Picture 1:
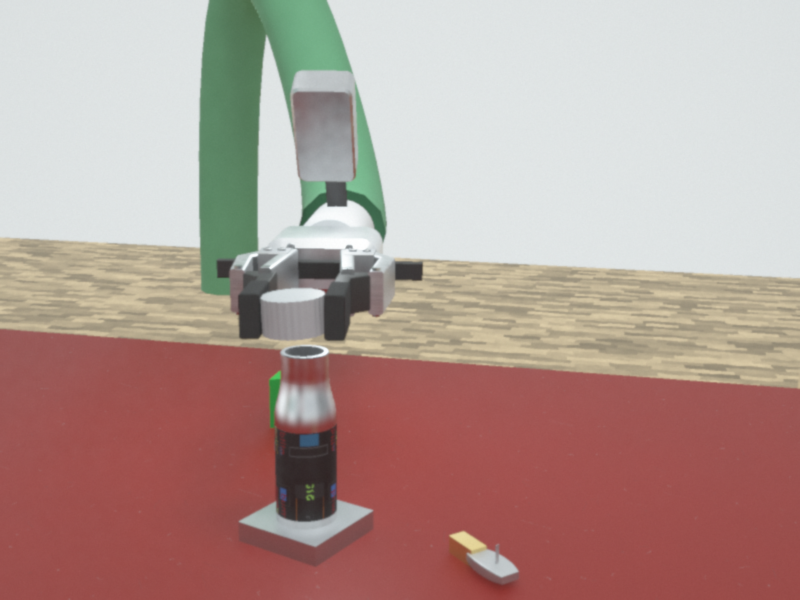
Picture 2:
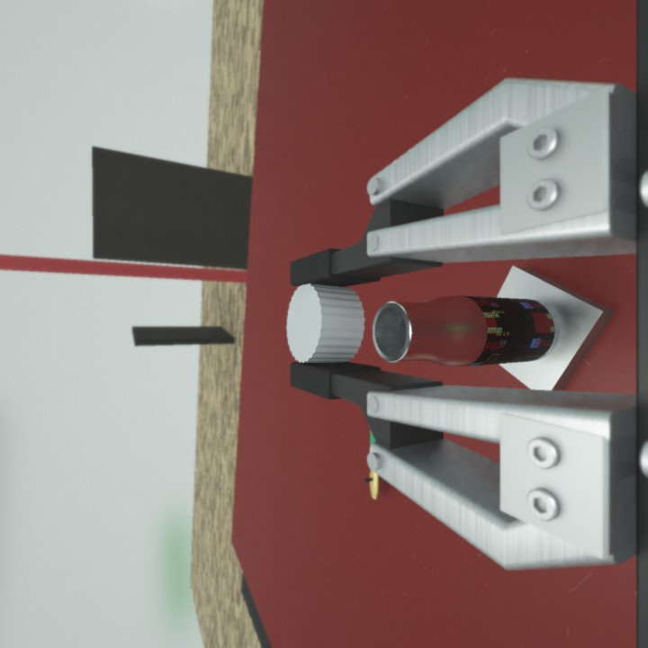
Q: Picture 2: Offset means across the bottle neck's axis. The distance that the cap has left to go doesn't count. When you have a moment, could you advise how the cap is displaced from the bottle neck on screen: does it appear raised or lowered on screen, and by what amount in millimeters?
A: Raised, 2.9 mm

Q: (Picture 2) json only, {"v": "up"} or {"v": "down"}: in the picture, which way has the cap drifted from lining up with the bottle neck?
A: {"v": "up"}

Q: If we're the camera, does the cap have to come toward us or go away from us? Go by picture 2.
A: toward us

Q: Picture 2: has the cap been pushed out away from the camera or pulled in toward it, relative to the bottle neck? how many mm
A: pushed out away from the camera, 13.5 mm

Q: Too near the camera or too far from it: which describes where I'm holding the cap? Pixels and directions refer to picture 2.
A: Too far from it.

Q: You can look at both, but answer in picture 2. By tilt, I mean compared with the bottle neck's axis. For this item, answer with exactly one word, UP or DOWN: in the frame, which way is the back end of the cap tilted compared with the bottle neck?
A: UP

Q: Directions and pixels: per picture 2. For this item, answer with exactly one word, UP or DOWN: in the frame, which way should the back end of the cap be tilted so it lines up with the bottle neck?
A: DOWN
